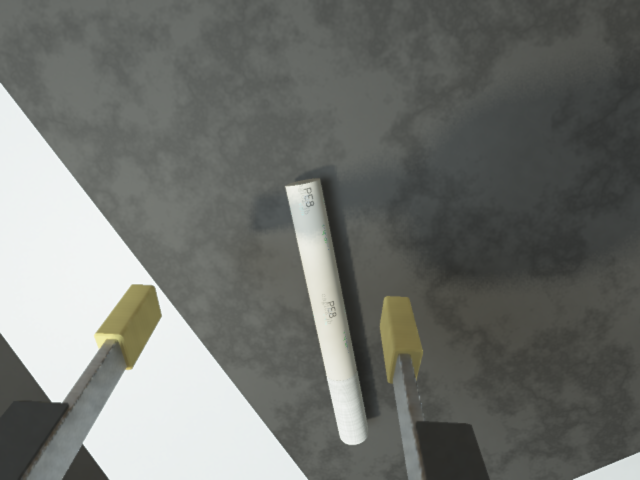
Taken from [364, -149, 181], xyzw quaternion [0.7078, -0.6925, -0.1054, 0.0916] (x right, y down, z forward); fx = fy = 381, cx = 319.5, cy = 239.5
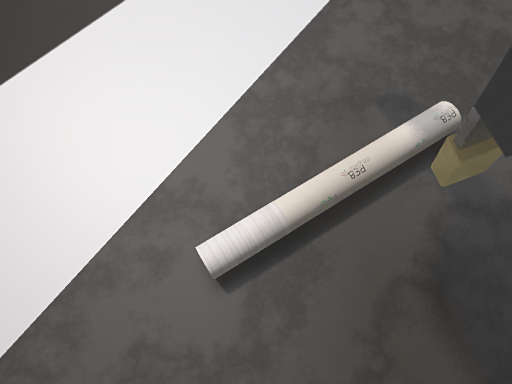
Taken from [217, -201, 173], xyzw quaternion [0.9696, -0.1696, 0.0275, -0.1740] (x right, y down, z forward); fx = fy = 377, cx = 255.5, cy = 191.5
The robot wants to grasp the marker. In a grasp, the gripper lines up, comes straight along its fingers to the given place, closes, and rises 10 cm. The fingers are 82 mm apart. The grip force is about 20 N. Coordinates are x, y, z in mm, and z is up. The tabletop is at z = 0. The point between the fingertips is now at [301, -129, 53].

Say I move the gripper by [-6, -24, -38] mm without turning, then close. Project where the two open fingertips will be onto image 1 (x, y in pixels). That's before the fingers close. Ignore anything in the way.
[245, 280] and [421, 288]

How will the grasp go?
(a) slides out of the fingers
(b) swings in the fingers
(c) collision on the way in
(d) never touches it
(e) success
a
